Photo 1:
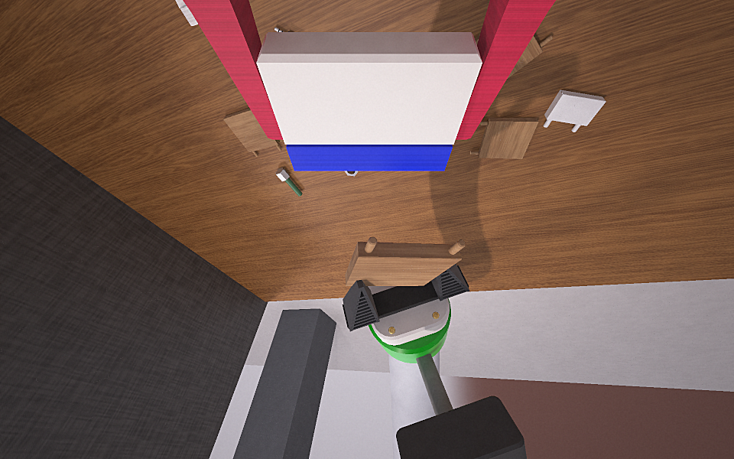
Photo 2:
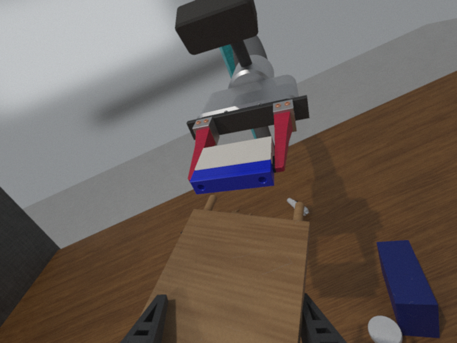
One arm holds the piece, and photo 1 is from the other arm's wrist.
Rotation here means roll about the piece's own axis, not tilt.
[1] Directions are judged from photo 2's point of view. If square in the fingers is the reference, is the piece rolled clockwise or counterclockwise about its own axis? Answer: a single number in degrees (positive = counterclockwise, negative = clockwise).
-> 15
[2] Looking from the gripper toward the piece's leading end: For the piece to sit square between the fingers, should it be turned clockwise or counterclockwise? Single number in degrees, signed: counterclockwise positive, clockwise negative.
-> -15
